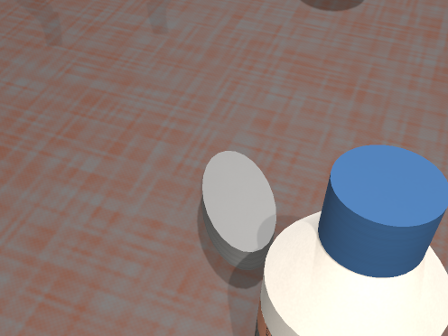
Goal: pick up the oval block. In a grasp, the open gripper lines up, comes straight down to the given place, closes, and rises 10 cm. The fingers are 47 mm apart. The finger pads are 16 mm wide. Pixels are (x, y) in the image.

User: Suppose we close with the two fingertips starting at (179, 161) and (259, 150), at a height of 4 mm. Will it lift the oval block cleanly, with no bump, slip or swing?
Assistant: No.
